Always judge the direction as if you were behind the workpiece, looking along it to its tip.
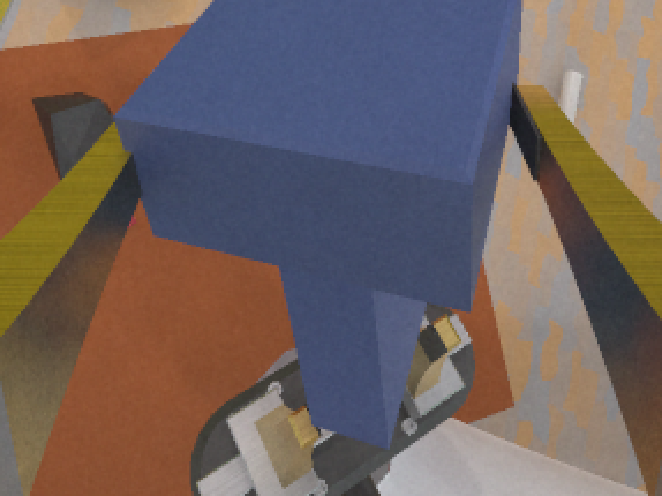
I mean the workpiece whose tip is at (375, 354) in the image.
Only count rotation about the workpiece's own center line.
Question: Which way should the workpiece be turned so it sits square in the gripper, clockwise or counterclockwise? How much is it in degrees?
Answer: counterclockwise, 18.4 degrees
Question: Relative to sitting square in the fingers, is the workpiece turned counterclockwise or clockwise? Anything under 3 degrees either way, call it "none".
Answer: clockwise
